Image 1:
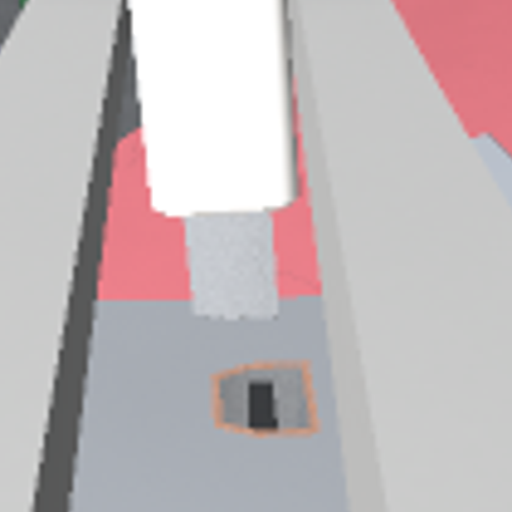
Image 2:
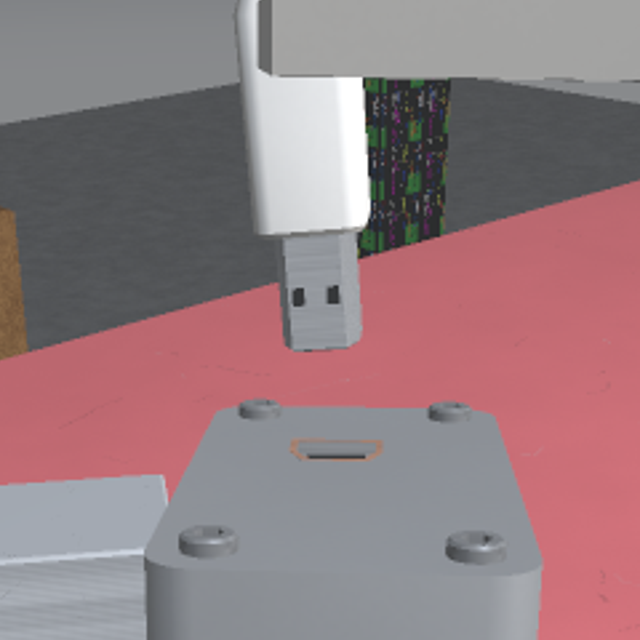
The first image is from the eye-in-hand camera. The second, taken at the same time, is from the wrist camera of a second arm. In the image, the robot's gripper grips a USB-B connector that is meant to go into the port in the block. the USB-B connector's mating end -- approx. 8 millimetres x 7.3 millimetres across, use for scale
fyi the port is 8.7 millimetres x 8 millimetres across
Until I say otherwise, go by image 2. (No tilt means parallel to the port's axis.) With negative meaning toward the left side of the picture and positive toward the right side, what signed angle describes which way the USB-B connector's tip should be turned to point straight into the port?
-5°
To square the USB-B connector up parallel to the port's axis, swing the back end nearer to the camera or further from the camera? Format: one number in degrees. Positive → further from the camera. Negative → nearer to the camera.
4
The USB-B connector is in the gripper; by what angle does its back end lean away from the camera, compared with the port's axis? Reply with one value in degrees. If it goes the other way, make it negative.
-4
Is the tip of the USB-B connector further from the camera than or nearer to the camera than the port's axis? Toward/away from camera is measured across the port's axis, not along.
Nearer
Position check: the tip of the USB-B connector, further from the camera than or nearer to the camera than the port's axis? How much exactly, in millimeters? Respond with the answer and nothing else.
3 mm nearer
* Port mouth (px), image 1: x=263, y=398
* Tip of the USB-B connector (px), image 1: x=235, y=295
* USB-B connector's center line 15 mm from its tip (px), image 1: x=223, y=152
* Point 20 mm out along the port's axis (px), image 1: x=268, y=236
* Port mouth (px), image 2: x=336, y=450
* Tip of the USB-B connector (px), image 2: x=322, y=342
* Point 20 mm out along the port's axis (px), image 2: x=339, y=263
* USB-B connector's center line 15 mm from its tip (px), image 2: x=311, y=196
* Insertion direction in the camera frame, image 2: [0.01, 0.94, 0.34]
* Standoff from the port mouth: 12 mm
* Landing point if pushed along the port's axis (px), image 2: x=321, y=455
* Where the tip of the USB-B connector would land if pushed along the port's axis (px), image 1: x=234, y=388
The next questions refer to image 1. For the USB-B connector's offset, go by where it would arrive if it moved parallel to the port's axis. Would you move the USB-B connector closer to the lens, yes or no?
Yes
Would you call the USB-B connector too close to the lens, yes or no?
No
